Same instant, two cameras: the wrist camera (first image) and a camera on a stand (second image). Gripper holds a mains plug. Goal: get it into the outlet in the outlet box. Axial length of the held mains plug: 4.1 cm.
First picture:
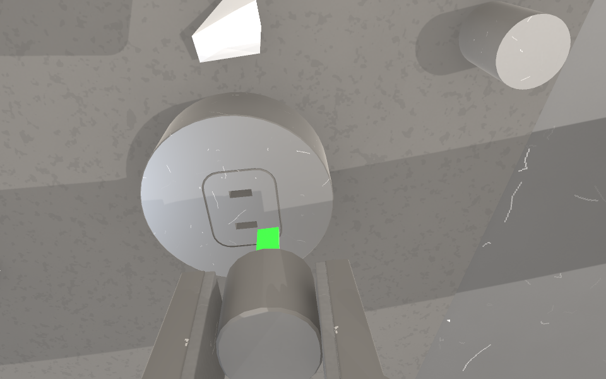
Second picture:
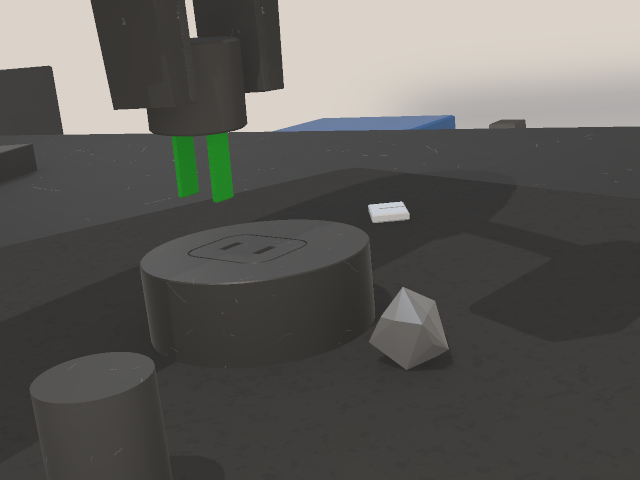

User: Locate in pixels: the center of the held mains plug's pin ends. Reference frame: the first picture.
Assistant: (271, 247)
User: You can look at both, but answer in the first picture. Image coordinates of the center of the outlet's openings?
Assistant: (243, 209)
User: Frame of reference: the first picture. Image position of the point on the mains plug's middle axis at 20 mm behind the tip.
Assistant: (270, 290)
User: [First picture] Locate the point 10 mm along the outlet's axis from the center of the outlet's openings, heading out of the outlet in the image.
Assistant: (241, 227)
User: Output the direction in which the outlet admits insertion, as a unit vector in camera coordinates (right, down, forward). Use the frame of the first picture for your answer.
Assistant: [-0.05, -0.50, 0.86]
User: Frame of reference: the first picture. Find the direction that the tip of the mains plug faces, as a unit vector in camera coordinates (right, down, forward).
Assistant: [-0.06, -0.45, 0.89]
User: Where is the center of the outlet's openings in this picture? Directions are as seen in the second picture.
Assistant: (247, 248)
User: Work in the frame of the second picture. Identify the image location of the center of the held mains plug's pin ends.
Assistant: (206, 197)
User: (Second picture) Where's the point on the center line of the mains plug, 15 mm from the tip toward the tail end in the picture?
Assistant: (200, 142)
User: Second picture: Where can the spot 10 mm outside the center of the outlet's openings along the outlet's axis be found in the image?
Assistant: (243, 213)
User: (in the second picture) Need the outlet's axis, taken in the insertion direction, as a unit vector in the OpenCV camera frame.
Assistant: [0.09, 0.96, 0.25]
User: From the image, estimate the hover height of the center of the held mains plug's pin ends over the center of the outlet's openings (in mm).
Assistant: 16.1
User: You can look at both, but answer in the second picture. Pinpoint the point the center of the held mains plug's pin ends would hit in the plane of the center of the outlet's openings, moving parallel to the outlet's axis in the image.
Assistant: (213, 255)
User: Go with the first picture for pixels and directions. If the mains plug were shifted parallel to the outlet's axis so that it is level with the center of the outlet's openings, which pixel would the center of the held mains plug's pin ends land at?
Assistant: (272, 217)
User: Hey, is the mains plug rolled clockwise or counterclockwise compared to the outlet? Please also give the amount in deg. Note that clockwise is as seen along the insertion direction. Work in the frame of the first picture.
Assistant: 1° counterclockwise
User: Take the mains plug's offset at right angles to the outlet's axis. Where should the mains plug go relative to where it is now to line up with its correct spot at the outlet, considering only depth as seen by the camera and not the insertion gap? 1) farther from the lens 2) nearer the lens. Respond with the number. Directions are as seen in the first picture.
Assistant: 2
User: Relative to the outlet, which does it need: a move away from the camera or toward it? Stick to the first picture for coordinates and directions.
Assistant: toward
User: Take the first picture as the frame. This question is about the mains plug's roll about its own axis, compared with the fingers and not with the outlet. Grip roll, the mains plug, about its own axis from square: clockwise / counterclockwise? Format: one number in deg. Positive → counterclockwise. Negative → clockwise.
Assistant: 2
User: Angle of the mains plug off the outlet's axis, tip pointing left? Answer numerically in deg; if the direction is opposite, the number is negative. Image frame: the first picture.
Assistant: 0
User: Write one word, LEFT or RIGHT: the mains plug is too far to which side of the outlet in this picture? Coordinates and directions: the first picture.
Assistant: RIGHT
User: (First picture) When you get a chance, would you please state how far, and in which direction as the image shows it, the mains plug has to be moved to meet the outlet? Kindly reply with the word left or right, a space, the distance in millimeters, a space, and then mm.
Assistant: left 9.8 mm
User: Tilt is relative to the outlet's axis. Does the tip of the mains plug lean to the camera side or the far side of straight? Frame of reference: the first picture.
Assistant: It leans to the far side, by 3°.
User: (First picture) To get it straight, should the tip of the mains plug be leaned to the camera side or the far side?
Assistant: Lean it 3° to the camera side.
